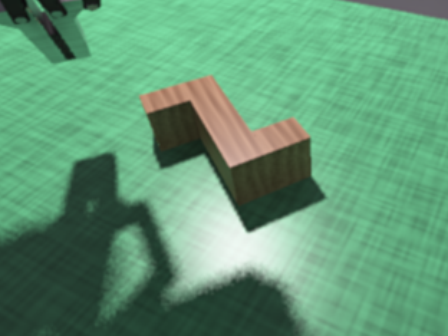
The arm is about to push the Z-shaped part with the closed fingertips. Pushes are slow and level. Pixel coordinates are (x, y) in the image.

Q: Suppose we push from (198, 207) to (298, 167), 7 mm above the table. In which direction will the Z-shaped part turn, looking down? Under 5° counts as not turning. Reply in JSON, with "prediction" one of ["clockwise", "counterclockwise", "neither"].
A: {"prediction": "counterclockwise"}
